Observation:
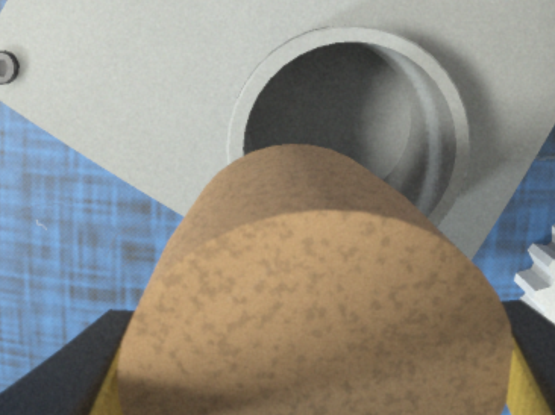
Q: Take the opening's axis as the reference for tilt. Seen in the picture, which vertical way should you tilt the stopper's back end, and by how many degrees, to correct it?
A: Up, 4°
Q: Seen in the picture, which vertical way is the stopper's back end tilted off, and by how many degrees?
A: Down, 4°
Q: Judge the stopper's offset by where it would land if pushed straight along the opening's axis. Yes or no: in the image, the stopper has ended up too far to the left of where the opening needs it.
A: Yes
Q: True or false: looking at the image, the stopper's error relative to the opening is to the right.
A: False
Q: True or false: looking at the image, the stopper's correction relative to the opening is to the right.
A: True
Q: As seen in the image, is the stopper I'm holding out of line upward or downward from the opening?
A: downward
